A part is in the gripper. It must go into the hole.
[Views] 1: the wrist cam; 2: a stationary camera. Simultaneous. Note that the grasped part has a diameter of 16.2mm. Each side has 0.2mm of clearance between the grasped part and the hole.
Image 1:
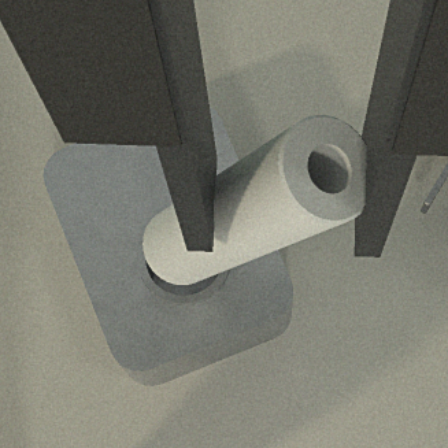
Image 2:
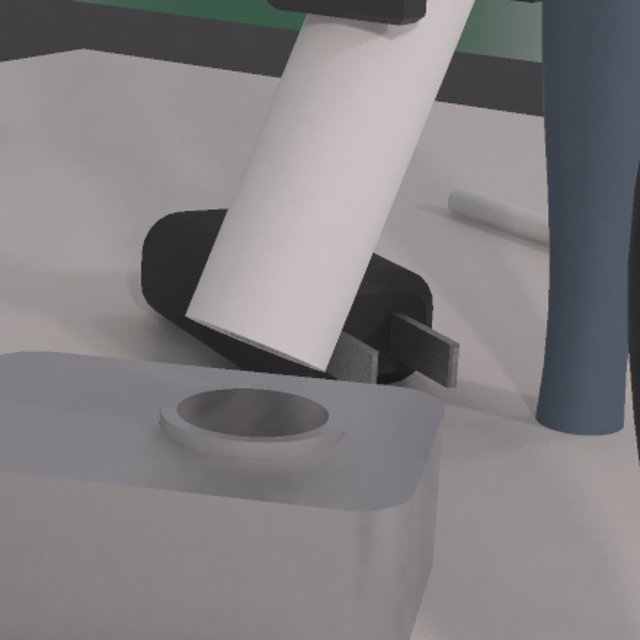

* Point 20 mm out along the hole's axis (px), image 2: [261, 233]
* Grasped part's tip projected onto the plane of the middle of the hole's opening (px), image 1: [183, 258]

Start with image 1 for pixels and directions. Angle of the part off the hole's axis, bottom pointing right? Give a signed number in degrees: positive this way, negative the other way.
-22

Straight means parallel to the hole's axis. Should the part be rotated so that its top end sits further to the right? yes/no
no
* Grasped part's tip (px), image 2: [255, 343]

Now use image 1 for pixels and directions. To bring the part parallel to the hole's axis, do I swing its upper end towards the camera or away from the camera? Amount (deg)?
15 deg away
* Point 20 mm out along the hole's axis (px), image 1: [174, 227]

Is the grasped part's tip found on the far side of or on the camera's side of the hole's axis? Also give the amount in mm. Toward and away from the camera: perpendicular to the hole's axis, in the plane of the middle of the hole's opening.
0.1 mm to the far side

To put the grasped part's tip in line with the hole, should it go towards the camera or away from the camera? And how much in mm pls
0.1 mm towards
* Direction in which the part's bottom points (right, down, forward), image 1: [-0.45, 0.05, 0.89]
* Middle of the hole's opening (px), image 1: [184, 258]
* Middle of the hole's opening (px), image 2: [252, 411]
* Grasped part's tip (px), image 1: [180, 246]
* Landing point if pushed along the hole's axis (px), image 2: [251, 411]
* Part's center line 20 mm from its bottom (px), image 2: [324, 171]
